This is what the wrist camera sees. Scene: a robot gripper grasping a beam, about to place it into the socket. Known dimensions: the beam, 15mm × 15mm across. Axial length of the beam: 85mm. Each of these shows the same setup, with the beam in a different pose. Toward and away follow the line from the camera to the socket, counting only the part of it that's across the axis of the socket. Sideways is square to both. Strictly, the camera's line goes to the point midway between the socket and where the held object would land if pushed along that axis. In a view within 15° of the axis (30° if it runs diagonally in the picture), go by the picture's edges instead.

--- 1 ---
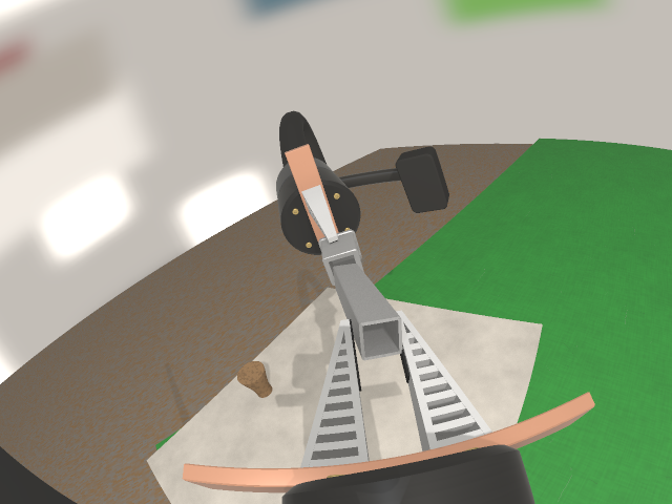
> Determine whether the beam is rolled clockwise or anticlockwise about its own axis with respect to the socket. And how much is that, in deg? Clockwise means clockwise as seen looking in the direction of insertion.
clockwise, 12.2°
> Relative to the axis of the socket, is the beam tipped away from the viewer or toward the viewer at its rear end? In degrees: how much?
toward, 21.1°
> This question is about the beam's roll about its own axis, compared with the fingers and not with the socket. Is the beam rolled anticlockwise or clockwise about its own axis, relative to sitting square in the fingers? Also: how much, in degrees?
clockwise, 2.7°
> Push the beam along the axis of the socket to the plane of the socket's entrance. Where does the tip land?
(344, 268)

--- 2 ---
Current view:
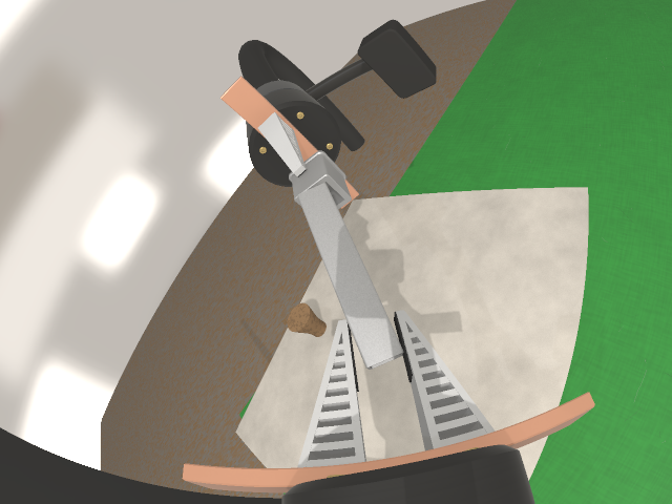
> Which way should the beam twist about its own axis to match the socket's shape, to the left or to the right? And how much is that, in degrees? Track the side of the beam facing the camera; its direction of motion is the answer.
left, 20.5°
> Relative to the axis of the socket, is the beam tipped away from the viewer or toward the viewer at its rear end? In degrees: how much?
away, 14.0°
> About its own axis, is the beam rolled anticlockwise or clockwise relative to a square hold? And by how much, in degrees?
anticlockwise, 7.0°
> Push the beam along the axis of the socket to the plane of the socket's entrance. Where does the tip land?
(314, 192)

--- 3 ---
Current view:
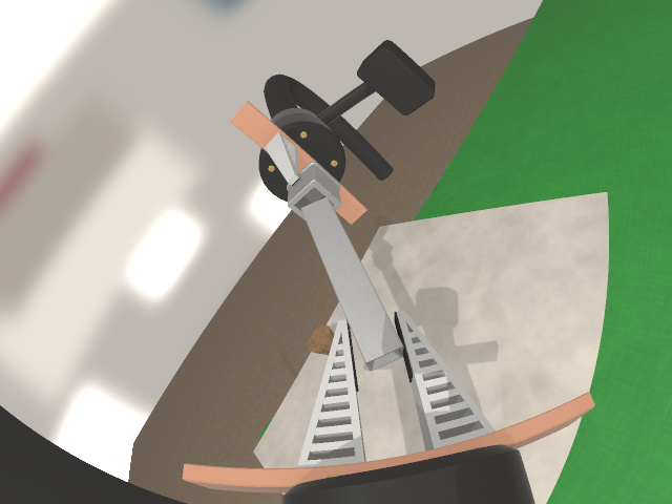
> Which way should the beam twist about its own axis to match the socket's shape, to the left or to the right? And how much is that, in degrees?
left, 27.3°
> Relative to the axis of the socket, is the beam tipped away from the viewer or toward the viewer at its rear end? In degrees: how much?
away, 10.5°
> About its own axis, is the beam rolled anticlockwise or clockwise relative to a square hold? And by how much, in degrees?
anticlockwise, 6.3°
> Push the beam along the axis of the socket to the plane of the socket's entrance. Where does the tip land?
(317, 202)

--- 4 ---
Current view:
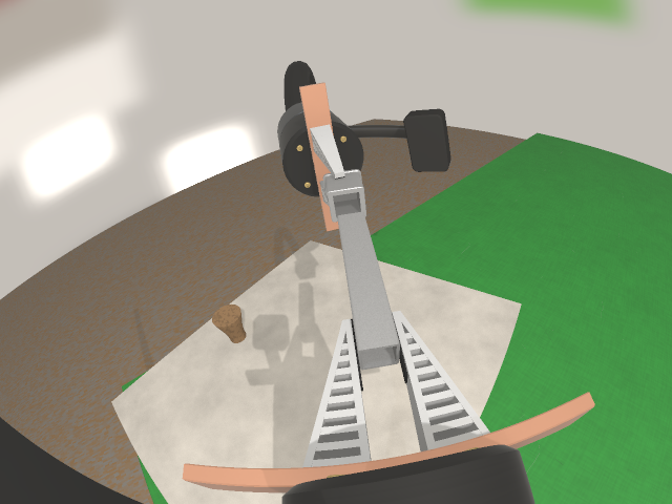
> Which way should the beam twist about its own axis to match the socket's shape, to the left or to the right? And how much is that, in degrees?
0.0°
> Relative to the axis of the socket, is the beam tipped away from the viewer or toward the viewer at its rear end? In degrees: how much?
0.0°
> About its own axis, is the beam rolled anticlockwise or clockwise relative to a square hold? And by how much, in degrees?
0.0°
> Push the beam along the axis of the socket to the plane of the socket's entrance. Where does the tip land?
(347, 205)

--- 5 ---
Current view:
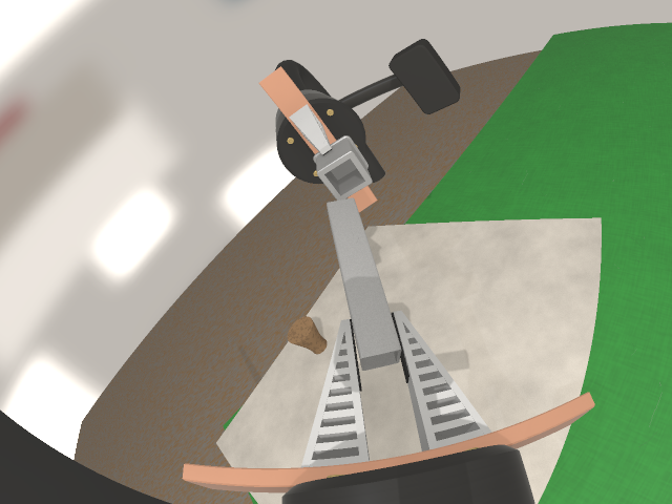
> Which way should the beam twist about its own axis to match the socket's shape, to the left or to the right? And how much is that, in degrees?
left, 25.3°
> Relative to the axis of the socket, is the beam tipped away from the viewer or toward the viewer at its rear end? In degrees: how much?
away, 9.6°
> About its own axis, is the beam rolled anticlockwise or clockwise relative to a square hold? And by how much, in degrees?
clockwise, 0.3°
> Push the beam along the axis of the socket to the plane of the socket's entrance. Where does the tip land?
(340, 202)

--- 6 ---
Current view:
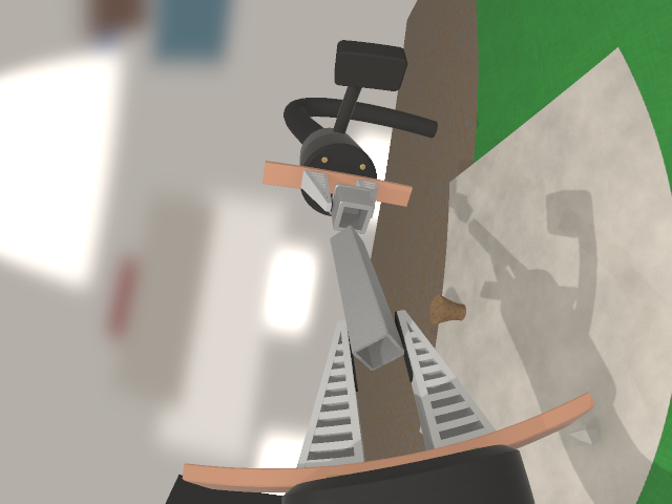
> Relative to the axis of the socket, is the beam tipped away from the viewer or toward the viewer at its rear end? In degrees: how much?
toward, 8.8°
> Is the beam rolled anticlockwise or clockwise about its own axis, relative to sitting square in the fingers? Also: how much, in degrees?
anticlockwise, 25.9°
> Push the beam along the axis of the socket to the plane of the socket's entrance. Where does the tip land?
(342, 216)

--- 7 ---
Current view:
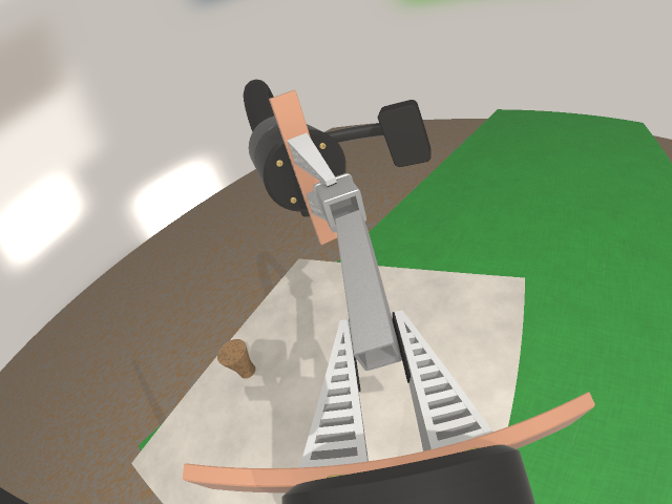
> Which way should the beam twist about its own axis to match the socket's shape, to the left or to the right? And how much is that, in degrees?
right, 7.9°
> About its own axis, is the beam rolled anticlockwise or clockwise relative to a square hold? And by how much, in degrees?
anticlockwise, 14.1°
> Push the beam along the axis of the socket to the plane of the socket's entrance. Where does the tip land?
(347, 216)

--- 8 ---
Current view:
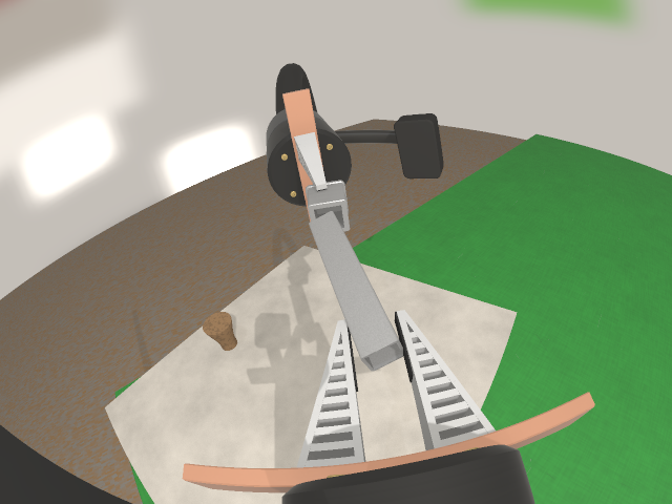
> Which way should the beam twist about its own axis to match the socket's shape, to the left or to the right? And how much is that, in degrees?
right, 15.8°
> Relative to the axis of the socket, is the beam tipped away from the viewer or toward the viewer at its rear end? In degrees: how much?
away, 1.6°
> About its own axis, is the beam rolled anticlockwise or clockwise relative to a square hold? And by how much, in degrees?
anticlockwise, 15.5°
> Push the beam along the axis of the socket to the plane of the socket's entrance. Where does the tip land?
(324, 213)
